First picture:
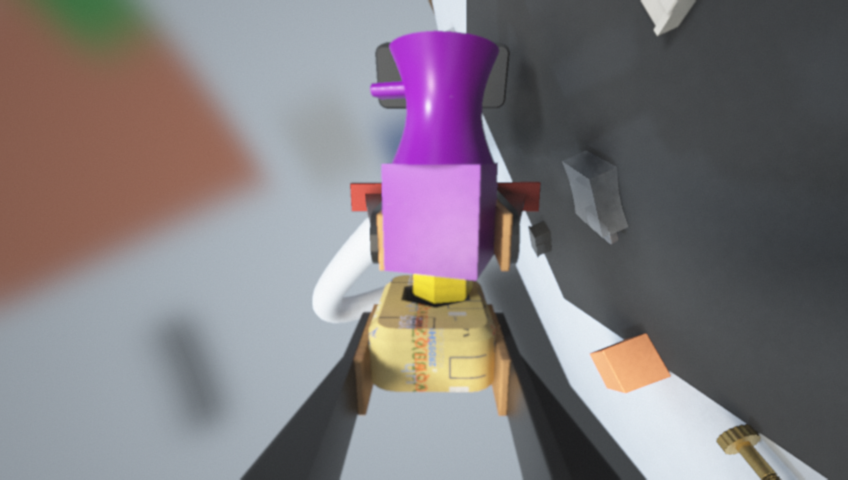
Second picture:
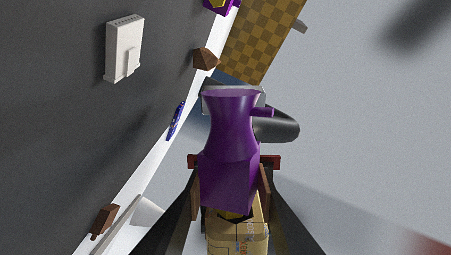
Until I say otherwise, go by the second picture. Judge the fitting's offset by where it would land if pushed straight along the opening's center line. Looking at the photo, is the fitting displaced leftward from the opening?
Yes

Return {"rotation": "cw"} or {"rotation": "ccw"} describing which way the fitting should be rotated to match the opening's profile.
{"rotation": "ccw"}

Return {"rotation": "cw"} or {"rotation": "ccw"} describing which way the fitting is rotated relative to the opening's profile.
{"rotation": "cw"}
